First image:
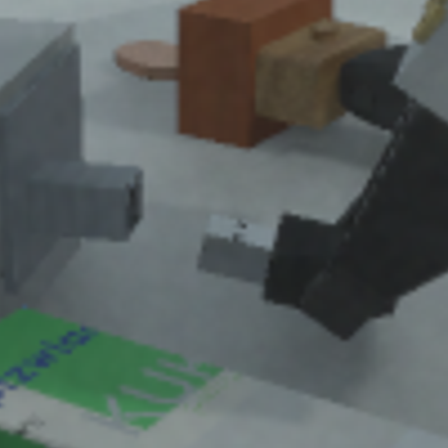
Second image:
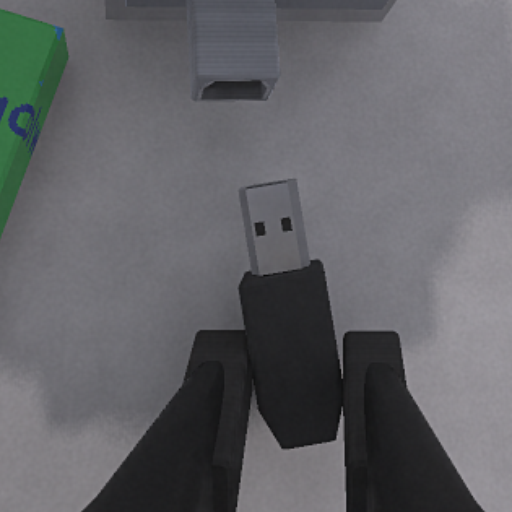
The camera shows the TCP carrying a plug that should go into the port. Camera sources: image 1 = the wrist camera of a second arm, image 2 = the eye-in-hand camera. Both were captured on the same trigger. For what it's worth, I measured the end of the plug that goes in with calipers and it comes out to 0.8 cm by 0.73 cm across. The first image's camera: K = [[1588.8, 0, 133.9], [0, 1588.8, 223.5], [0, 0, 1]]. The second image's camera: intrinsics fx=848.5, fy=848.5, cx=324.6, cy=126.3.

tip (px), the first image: (203, 239)
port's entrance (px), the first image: (134, 204)
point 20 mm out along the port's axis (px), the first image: (250, 215)
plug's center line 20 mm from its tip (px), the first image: (316, 266)
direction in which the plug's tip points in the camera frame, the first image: [-0.97, -0.23, 0.05]
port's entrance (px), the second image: (234, 90)
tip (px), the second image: (267, 183)
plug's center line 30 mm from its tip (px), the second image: (303, 402)
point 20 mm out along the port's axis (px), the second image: (243, 243)
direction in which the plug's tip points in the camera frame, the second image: [-0.16, -0.99, 0.03]
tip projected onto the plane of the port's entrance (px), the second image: (262, 107)
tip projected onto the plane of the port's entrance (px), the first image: (143, 233)

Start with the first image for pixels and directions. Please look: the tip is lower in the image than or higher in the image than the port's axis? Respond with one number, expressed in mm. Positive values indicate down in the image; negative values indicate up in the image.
4.9

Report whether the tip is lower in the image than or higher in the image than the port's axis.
lower

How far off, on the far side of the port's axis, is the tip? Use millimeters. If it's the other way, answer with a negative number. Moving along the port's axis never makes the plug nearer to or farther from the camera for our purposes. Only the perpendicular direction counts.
7.4

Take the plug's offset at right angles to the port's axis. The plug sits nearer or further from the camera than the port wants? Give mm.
Further, 7.4 mm.

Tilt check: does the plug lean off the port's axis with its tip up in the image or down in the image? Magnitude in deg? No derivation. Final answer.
up, 8°

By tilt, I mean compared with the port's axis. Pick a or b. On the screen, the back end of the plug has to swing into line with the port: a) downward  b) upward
b

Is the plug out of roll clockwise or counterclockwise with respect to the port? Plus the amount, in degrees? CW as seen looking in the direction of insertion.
counterclockwise, 12°

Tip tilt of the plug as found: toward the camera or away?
As found, the tip is tilted 12° toward the camera.

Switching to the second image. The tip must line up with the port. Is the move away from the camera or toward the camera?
toward

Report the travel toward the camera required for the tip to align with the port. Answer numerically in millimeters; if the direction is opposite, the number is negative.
8.1
